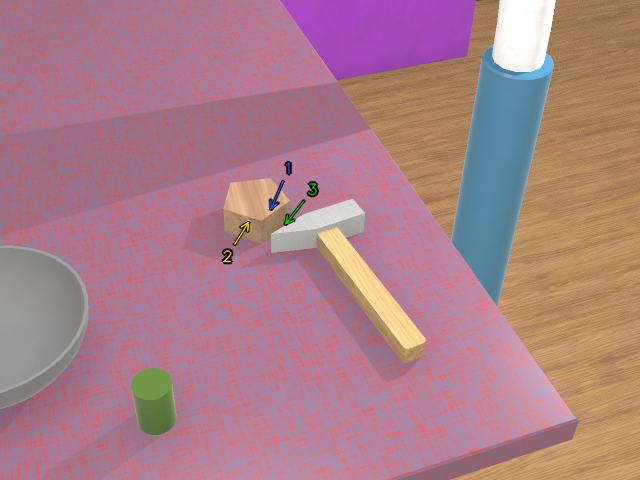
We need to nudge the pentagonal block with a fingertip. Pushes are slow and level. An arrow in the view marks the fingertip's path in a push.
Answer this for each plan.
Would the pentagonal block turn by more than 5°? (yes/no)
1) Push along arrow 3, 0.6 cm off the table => yes
